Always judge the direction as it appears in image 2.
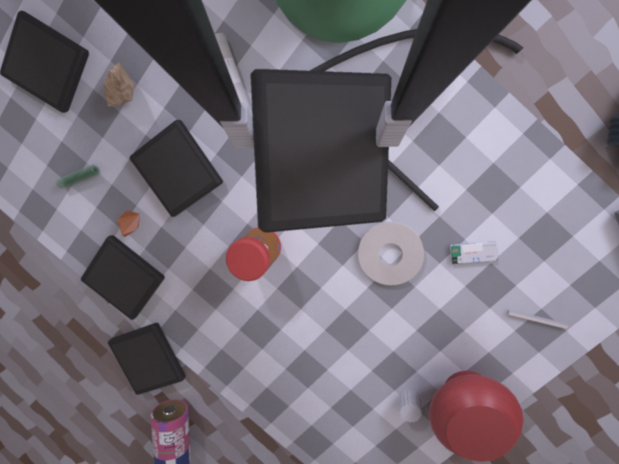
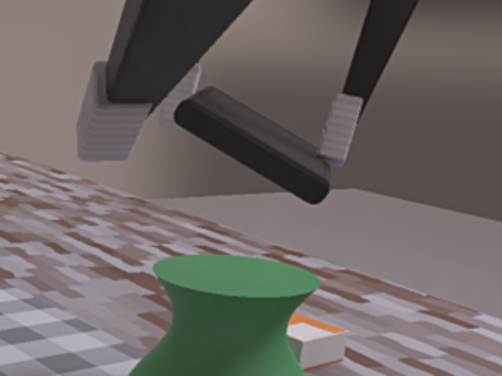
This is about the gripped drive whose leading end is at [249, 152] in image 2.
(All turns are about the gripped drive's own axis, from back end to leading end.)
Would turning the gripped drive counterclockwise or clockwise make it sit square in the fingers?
counterclockwise
